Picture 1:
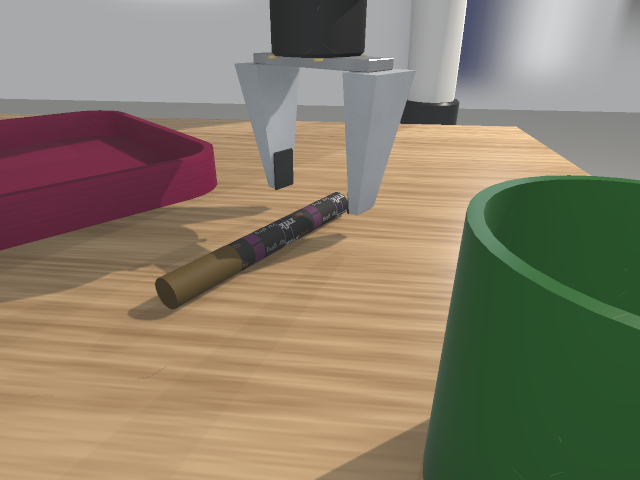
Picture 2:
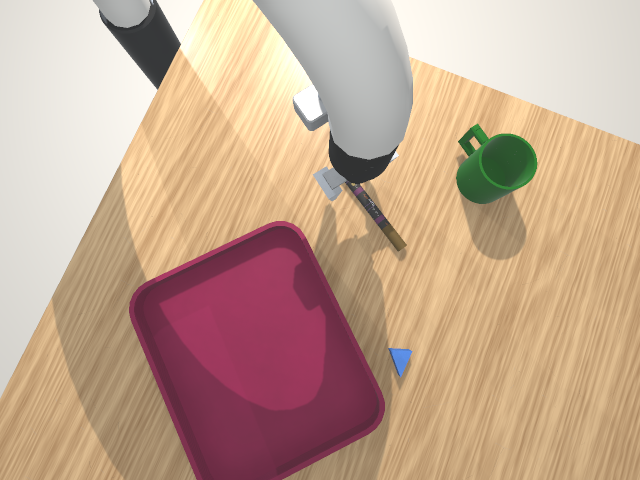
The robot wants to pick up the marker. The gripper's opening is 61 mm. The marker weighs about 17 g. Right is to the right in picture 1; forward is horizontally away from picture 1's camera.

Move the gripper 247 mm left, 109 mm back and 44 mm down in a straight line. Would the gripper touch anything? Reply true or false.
true
